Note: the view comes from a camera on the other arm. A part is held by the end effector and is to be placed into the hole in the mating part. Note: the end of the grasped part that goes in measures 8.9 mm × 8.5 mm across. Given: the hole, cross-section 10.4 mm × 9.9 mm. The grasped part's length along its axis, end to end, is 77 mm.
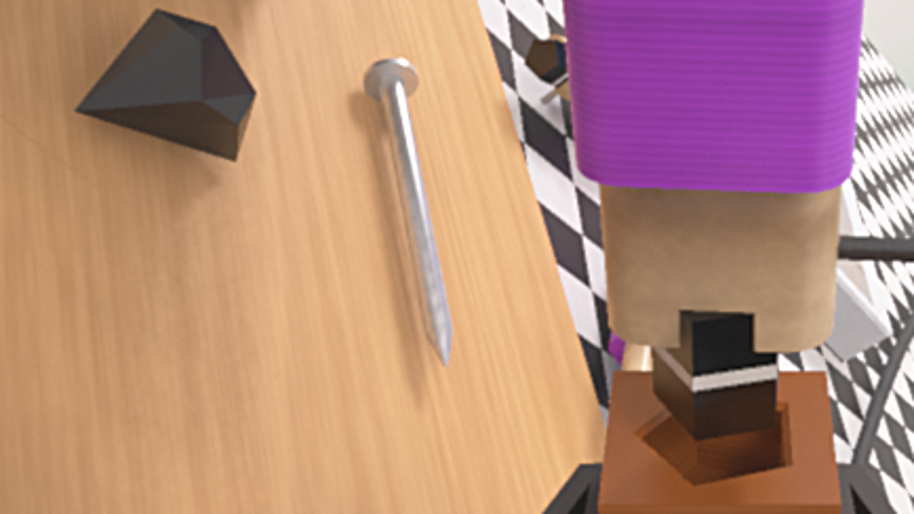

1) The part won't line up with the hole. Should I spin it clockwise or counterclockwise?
Spin it 5° counterclockwise.

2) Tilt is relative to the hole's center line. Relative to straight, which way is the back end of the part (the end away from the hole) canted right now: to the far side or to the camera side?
Camera side

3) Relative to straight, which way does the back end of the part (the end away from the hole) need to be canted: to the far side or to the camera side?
Far side
